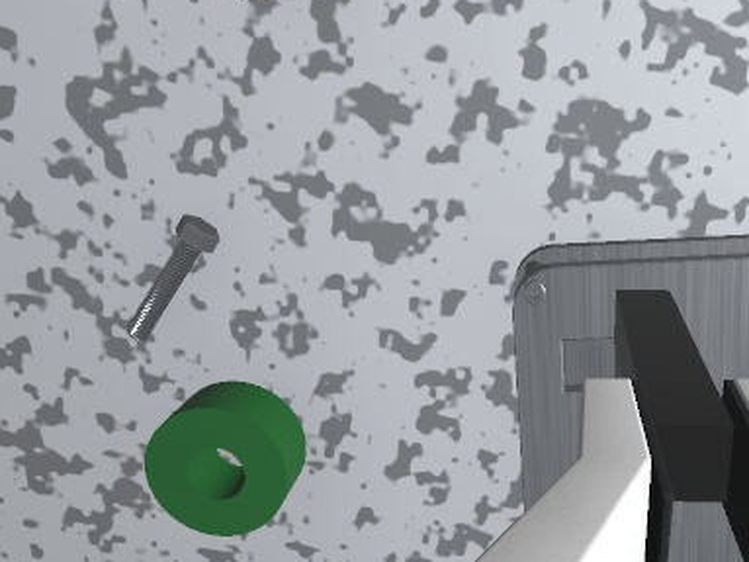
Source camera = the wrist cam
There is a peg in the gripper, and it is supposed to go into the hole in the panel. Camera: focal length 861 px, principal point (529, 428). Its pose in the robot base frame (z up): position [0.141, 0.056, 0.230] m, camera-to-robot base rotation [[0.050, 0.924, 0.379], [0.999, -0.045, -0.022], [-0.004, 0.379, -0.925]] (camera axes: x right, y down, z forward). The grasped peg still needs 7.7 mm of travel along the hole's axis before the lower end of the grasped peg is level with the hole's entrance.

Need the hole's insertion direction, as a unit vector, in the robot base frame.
[0.00, 0.00, -1.00]
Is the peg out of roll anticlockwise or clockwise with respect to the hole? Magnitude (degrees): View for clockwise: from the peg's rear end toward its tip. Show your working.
Across its tip, its midline runs from (614, 315) to (668, 316)
Matched to the hole, that would run from (614, 317) to (668, 315)
So it's rolled about 3° clockwise
Answer: clockwise, 3°
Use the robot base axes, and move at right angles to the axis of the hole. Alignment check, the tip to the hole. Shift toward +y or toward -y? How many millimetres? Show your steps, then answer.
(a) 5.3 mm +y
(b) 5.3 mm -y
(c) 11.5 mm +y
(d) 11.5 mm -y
Move to the right ≈ -14.9 mm, along [-0.27, 0.96, 0.00]
Move further from the camera ≈ 10.3 mm, along [0.96, 0.27, 0.00]
y: -14.9 × 0.96 + 10.3 × 0.27 = -11.5 mm
Answer: d
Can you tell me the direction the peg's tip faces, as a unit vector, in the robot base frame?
[-0.01, 0.03, -1.00]
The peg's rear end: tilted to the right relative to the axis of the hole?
no
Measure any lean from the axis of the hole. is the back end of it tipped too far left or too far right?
left
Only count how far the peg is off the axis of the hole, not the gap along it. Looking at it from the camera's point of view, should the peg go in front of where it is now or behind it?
behind
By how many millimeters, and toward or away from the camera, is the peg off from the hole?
10.3 mm toward the camera.
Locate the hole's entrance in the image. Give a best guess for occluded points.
(590, 366)
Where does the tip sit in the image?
(641, 316)
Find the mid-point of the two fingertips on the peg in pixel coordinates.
(677, 430)
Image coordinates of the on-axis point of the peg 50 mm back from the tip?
(665, 391)
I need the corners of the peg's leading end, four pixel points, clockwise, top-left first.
(615, 289), (669, 290), (666, 341), (613, 341)
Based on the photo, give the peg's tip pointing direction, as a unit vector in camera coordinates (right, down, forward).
[0.04, -0.39, 0.92]
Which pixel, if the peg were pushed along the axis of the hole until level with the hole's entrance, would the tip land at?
(637, 307)
